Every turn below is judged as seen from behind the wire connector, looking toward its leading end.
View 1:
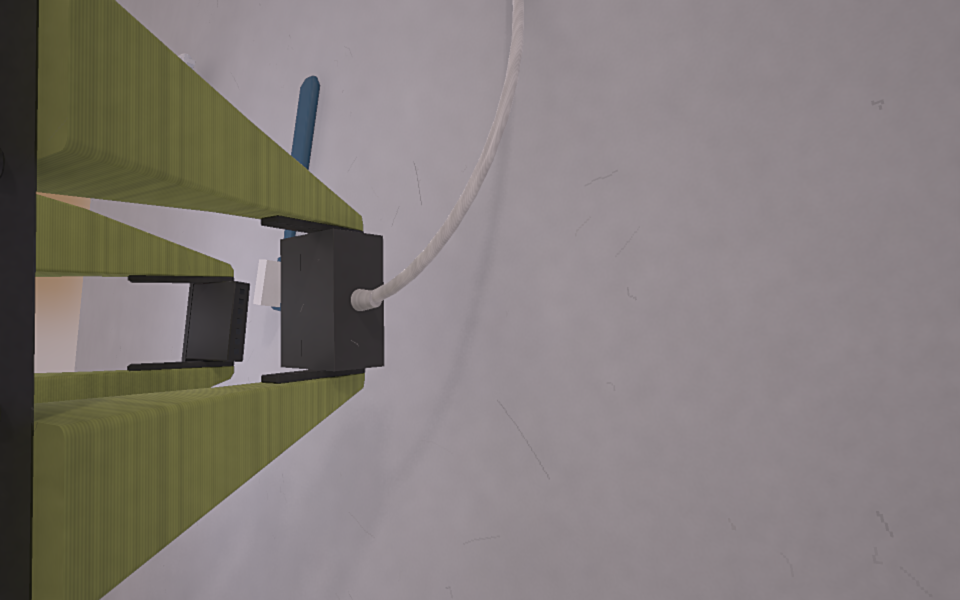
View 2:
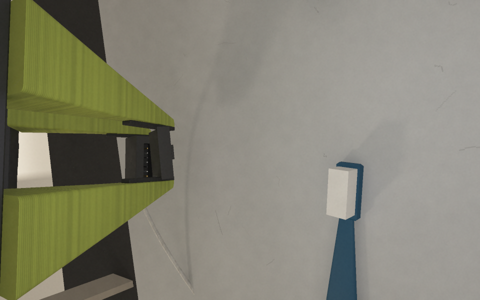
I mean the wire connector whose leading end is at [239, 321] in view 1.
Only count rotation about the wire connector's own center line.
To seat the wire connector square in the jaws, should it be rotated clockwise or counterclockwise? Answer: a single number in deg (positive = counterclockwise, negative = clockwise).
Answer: -6
